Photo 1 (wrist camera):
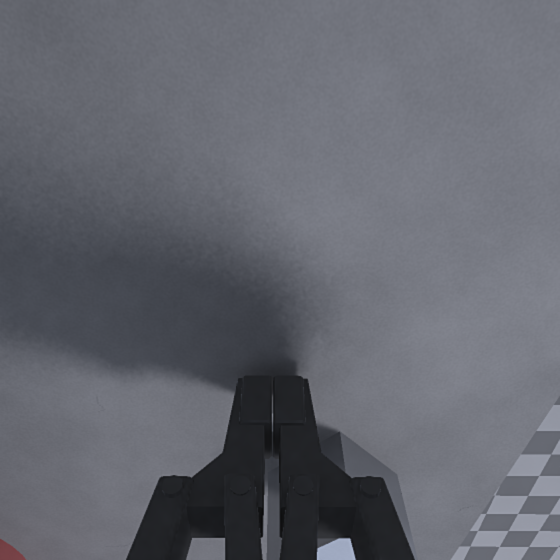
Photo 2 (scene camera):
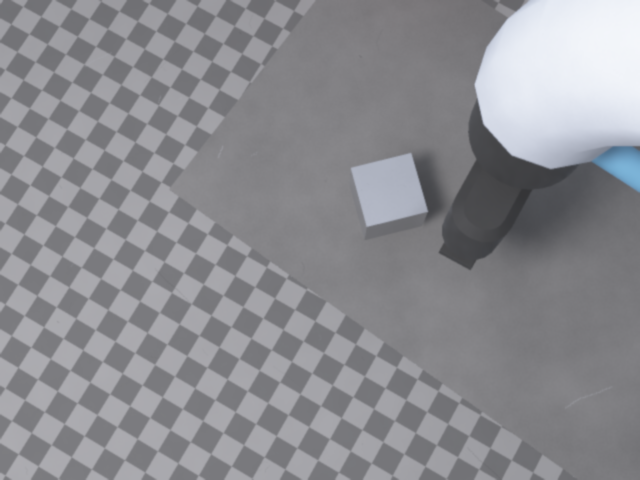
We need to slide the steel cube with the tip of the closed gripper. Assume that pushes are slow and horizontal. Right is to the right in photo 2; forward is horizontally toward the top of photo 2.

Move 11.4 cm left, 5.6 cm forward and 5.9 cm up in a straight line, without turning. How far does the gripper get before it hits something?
About 3.1 cm
